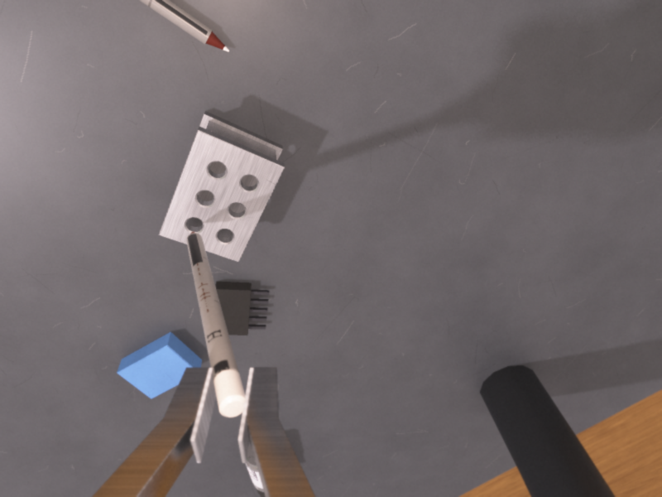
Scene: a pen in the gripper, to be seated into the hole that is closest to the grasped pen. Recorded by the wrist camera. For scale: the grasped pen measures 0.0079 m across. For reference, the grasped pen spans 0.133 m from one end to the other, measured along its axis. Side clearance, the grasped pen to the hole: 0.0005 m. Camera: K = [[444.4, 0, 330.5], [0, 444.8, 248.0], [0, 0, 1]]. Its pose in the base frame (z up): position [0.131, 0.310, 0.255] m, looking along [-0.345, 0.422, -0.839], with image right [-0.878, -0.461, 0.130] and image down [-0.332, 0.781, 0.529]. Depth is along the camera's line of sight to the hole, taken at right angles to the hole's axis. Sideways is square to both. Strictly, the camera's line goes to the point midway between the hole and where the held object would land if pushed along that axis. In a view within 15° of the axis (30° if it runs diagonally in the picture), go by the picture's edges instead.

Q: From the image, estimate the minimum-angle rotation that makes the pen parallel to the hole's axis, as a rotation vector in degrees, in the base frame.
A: [-12, 9, 0]
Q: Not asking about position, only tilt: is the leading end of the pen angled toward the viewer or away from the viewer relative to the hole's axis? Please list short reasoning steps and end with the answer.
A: Leading end at (192, 231)
50 mm back along its center line: (202, 274)
If it were straight, that would be at (177, 288)
The difference has a component of 16.8 px toward the viewer
At about 1.84 px/mm, that's 16.8 / 1.84 = 9.1 mm
Its tail end leans asin(9.1 / 50) = 10° that way, so its leading end points away from the viewer
So: away
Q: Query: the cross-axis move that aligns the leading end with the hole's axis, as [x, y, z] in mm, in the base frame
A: [-0.2, 0.1, 0.0]
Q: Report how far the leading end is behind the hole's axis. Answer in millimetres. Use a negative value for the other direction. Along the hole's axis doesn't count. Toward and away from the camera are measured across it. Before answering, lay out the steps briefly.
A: Leading end at (192, 231), hole at (194, 225)
Gap along the axis ≈ 6.9 mm
Pushed straight in, it lands at (194, 225)
Its miss has a component of 0.2 px toward the viewer
Scale that way ≈ 1.58 px/mm
Offset = 0.2 / 1.58 = 0.1 mm
So: -0.1
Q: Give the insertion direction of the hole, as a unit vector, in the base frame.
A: [0.00, 0.00, -1.00]
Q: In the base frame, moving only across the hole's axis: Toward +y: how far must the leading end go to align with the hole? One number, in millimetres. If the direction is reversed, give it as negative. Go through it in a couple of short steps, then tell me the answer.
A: Move to the right ≈ 0.1 mm, along [-0.99, -0.11, 0.00]
Move away from the viewer ≈ 0.1 mm, along [-0.11, 0.99, 0.00]
y: 0.1 × -0.11 + 0.1 × 0.99 = 0.1 mm
So: +0.1
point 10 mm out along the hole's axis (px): (191, 234)
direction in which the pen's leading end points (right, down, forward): [-0.35, -0.41, 0.84]
